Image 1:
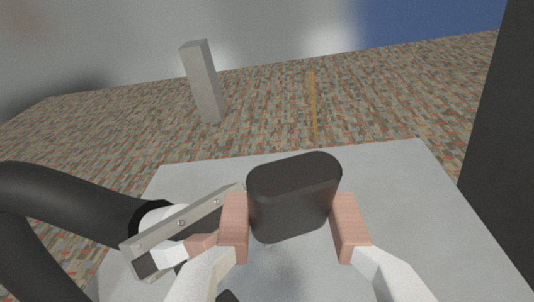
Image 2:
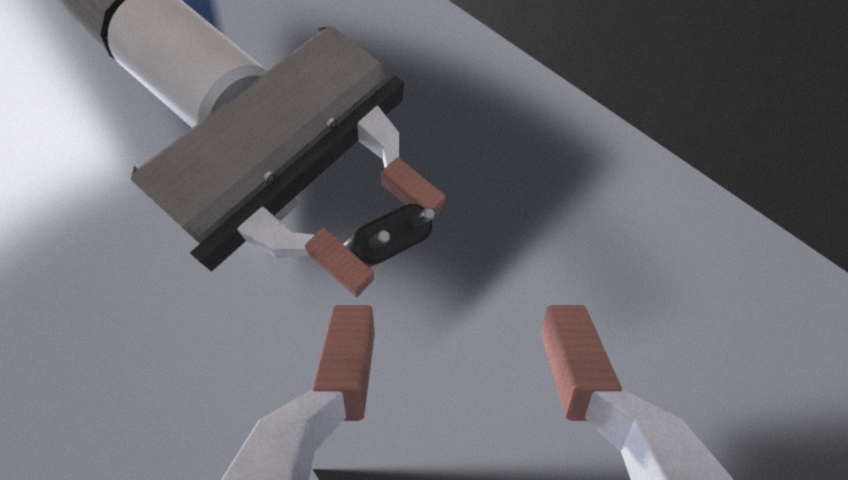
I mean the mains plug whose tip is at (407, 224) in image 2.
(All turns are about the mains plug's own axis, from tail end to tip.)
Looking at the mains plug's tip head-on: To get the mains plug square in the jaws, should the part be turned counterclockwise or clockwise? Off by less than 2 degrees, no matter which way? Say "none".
Counterclockwise
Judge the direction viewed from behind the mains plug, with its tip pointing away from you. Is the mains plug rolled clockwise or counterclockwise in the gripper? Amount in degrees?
Counterclockwise, 18 degrees
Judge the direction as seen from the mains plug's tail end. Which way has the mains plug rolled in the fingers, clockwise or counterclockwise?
Counterclockwise
